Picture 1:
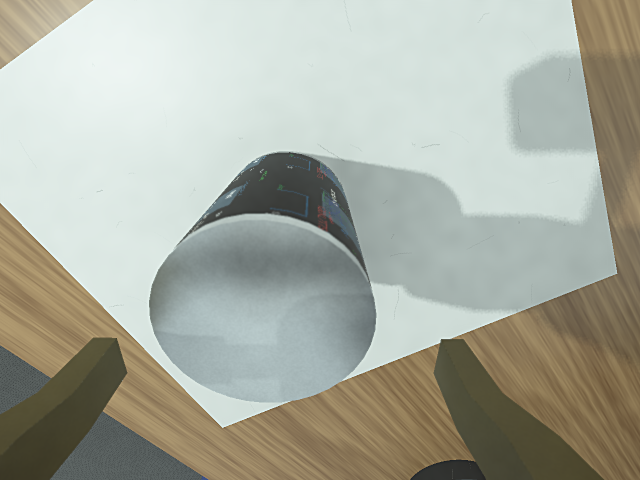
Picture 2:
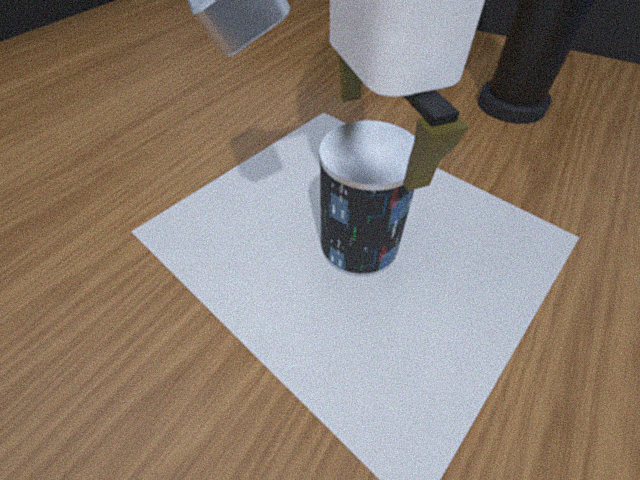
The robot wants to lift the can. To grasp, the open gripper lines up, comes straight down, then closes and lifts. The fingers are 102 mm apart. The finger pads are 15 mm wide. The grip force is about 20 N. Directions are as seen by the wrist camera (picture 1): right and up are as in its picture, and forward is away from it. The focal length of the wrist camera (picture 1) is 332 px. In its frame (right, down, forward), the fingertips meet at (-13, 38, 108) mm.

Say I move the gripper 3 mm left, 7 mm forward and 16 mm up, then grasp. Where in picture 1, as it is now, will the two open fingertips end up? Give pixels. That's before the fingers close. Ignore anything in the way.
(124, 303) and (420, 305)

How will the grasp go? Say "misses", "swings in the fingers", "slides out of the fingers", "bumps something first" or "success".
success
